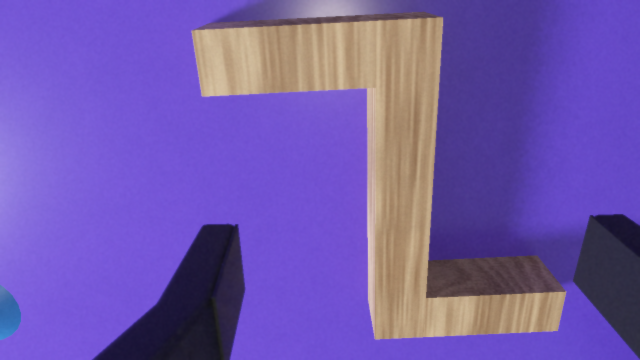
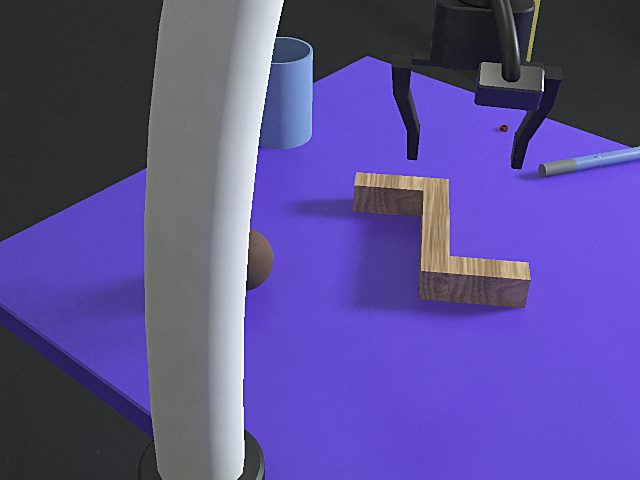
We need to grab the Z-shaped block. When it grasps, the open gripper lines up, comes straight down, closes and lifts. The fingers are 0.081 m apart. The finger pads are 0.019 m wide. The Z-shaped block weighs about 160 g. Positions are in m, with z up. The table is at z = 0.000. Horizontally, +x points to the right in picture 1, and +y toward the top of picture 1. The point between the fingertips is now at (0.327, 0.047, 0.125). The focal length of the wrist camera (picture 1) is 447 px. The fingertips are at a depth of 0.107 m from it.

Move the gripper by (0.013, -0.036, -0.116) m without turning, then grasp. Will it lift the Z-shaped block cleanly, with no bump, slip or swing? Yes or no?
Yes

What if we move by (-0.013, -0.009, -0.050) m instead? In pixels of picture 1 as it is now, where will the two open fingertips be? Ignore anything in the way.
(227, 198) and (459, 193)
